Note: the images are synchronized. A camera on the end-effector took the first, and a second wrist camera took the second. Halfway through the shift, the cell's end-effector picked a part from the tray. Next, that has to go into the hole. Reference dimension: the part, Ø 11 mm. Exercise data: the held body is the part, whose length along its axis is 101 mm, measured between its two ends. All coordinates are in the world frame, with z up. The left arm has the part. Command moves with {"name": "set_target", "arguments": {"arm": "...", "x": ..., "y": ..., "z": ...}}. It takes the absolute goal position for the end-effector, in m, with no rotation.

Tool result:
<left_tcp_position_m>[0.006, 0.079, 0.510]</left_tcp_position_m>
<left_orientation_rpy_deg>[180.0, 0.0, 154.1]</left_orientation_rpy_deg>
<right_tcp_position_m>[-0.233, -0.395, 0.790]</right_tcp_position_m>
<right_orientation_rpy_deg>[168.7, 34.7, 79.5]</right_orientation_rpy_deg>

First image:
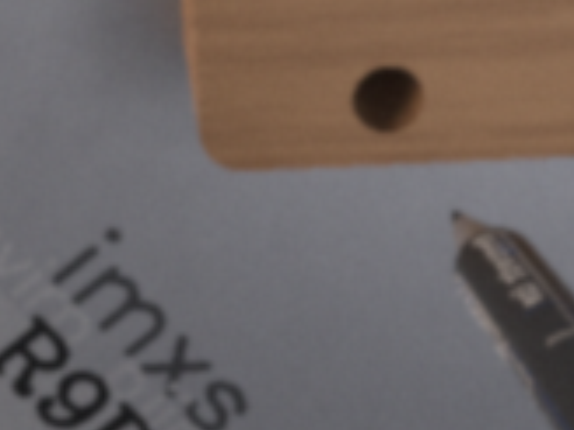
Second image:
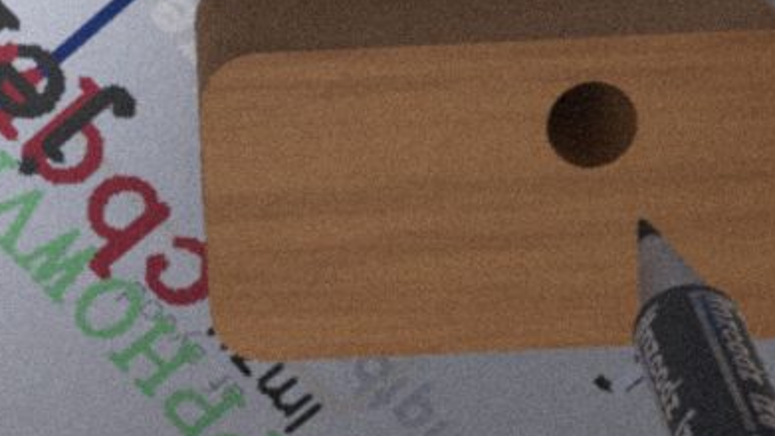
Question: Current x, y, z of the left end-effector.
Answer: [0.006, 0.079, 0.510]

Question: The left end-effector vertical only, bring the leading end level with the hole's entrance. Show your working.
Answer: Now at [0.006, 0.079, 0.510]
Move by [0.000, 0.000, -0.038]
x: 0.006 + 0.000 = 0.006
y: 0.079 + 0.000 = 0.079
z: 0.510 - 0.038 = 0.472
=> {"name": "set_target", "arguments": {"arm": "left", "x": 0.006, "y": 0.079, "z": 0.472}}

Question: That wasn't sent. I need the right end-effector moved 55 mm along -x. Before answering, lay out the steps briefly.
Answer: Now at [-0.233, -0.395, 0.790]
Move by [-0.055, 0.000, 0.000]
x: -0.233 - 0.055 = -0.288
y: -0.395 + 0.000 = -0.395
z: 0.790 + 0.000 = 0.790
=> {"name": "set_target", "arguments": {"arm": "right", "x": -0.288, "y": -0.395, "z": 0.790}}

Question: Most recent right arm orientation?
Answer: [168.7, 34.7, 79.5]
